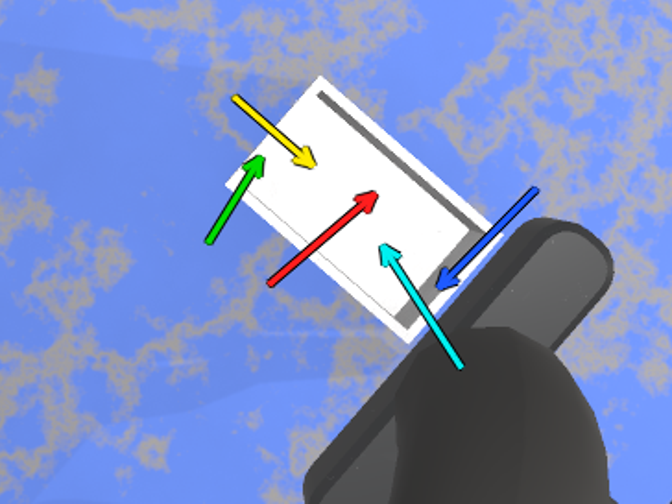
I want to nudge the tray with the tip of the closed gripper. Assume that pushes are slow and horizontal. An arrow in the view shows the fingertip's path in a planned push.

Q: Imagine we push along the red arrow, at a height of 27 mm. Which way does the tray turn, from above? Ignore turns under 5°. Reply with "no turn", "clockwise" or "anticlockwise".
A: no turn
